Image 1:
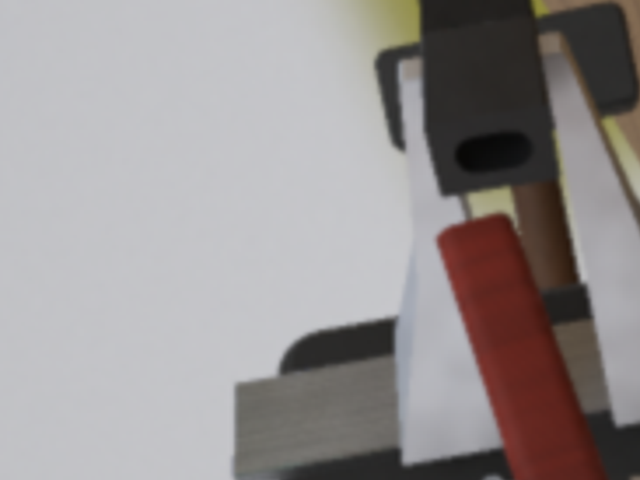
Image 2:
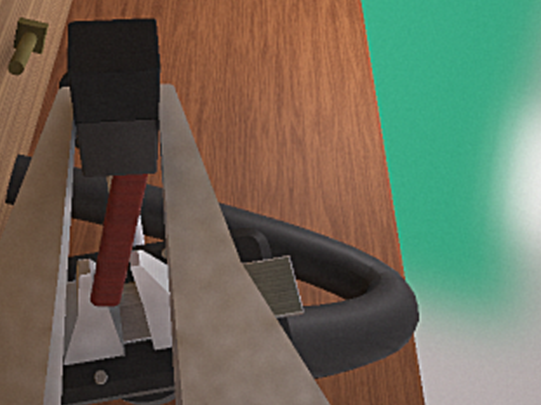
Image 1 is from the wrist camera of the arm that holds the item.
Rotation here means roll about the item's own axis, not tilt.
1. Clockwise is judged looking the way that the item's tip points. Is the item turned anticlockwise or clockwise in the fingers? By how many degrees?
Clockwise, 1.6°
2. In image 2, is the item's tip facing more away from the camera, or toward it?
Toward
